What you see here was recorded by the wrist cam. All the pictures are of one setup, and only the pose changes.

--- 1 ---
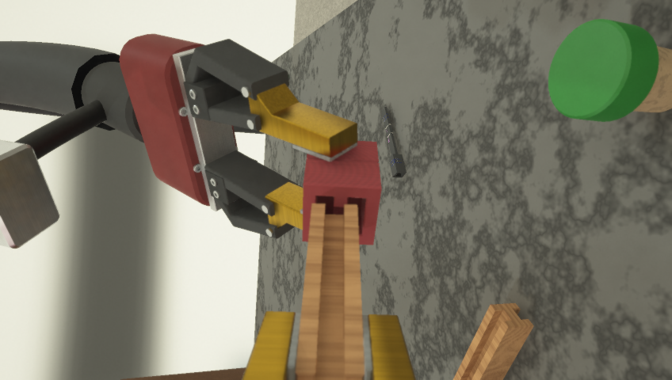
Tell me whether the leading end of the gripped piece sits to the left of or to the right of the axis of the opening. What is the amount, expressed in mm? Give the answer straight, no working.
Left, 2.3 mm
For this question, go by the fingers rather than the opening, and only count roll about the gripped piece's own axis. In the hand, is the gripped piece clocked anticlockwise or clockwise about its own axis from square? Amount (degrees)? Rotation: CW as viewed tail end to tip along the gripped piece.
0 deg
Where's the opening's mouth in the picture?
[340, 216]
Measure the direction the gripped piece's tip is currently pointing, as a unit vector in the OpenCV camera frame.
[0.01, -0.57, 0.82]
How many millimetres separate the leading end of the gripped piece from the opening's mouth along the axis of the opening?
2.8 mm

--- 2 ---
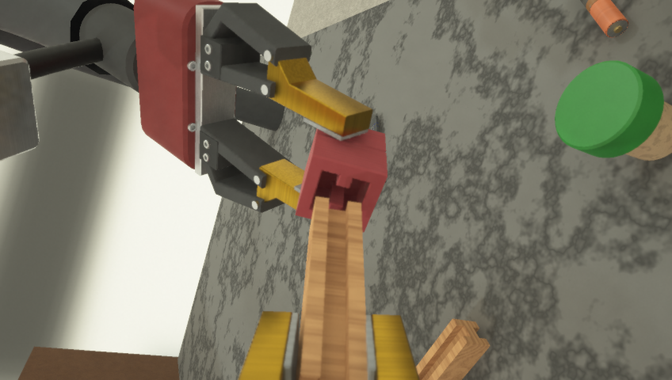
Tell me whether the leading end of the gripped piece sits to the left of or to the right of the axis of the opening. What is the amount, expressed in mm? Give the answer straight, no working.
Left, 1.2 mm
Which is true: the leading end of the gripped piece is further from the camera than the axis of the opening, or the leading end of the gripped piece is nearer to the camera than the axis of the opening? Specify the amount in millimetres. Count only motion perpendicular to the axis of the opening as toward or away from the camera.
Further, 4.4 mm
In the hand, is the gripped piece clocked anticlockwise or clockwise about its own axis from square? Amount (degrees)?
Clockwise, 8 deg
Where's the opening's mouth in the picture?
[339, 196]
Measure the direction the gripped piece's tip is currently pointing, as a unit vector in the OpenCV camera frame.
[0.02, -0.61, 0.79]
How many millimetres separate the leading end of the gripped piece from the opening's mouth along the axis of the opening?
7.2 mm

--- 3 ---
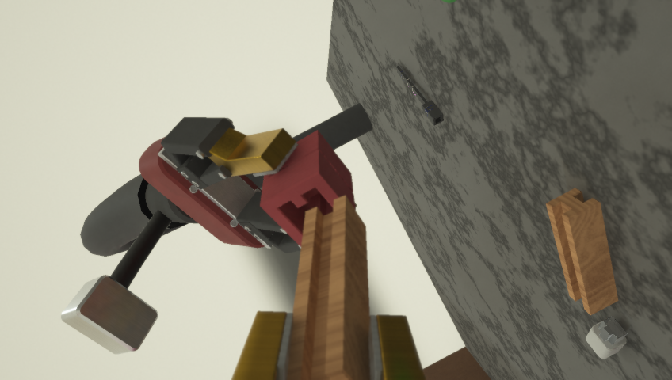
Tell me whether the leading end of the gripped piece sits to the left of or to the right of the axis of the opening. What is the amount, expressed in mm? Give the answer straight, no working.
Right, 11.1 mm
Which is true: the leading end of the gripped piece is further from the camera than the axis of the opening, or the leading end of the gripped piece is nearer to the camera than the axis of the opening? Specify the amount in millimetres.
Nearer, 8.9 mm
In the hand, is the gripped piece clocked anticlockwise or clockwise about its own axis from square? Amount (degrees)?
Anticlockwise, 30 deg
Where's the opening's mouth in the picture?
[309, 212]
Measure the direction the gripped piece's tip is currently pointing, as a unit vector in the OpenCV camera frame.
[0.03, -0.59, 0.80]
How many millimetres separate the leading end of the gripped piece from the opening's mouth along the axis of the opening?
14.0 mm

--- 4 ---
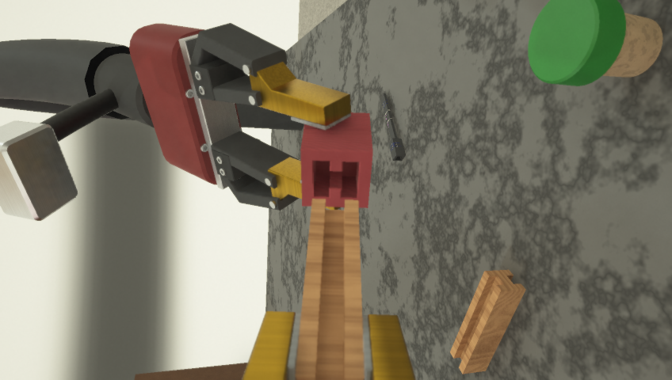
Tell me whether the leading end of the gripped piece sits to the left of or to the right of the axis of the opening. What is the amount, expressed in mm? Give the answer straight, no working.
0.0 mm
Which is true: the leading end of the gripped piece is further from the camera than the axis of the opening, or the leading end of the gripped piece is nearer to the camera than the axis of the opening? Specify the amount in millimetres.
0.0 mm
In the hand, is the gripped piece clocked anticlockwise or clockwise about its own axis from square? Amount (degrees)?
0 deg
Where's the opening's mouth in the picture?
[335, 180]
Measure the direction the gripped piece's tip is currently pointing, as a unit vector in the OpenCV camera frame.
[0.02, -0.61, 0.79]
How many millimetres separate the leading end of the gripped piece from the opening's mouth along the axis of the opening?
23.6 mm

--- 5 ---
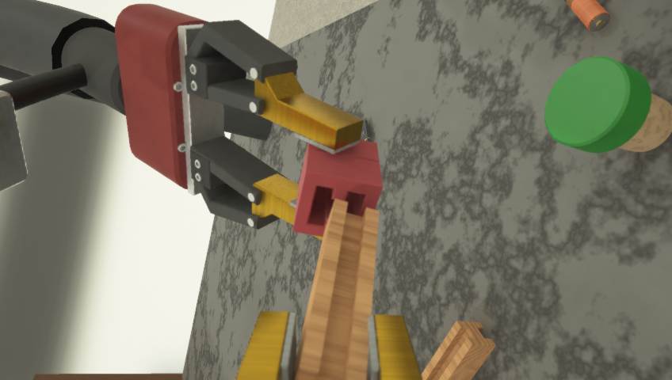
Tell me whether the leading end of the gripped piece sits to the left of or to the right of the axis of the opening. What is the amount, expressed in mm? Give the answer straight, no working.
Right, 6.0 mm
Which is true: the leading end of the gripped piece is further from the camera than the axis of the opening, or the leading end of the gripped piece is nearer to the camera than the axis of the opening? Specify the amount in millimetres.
Further, 2.8 mm
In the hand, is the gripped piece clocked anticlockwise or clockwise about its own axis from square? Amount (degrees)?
Clockwise, 13 deg
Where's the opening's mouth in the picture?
[336, 210]
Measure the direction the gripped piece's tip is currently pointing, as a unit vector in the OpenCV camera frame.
[0.12, -0.58, 0.81]
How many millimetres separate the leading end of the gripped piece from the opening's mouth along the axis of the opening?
3.2 mm
